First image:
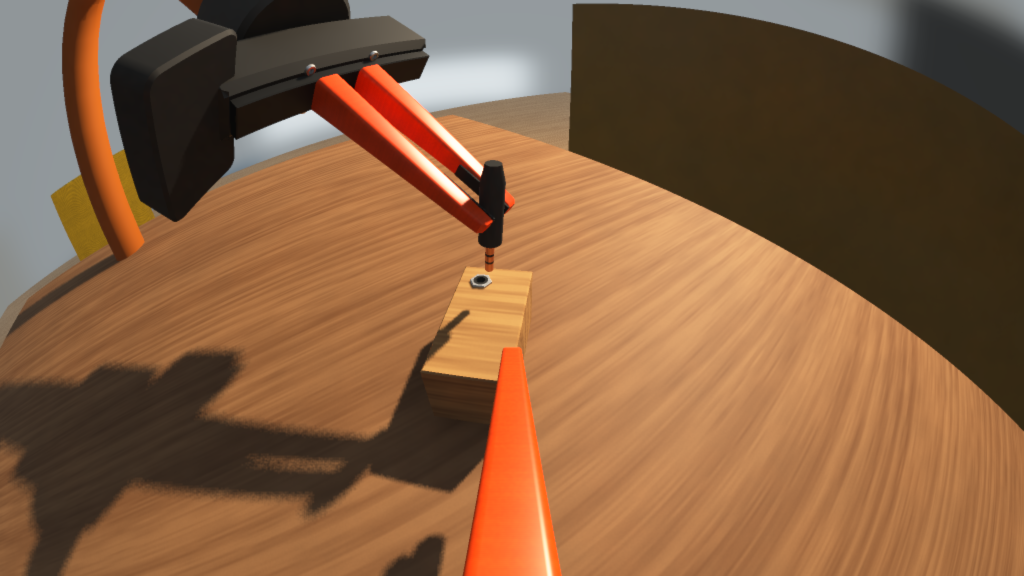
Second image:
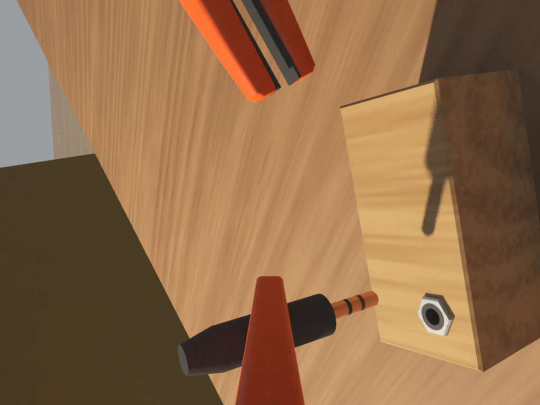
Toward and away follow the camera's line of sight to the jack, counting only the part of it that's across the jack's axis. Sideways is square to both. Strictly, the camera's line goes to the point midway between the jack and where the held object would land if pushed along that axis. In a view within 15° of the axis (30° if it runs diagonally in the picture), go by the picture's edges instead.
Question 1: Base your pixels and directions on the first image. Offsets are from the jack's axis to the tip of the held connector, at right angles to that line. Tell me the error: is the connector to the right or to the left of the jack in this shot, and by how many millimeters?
To the right, 3.8 millimeters
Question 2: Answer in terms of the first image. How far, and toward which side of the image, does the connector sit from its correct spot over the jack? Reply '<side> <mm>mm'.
right 3.8mm
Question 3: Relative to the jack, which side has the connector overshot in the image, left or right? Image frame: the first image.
Right
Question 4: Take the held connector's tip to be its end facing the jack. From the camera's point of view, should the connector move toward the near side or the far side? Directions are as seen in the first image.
Toward the far side.
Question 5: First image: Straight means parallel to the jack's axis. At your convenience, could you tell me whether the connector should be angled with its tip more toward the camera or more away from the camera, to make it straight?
Toward
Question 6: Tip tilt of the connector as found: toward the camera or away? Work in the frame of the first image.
As found, the tip is tilted 2.9° away from the camera.
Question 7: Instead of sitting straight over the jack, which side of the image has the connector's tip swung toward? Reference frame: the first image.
Left
